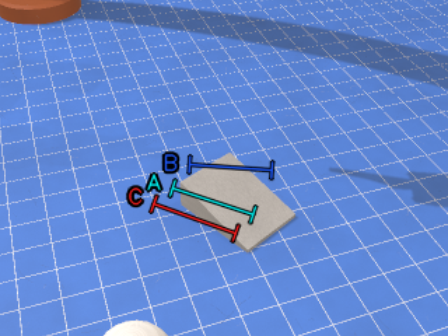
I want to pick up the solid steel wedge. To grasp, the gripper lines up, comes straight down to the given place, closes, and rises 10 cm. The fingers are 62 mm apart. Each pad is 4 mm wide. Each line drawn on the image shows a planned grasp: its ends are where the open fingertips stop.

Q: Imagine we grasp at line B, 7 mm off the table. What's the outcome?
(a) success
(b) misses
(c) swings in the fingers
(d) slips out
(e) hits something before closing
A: d
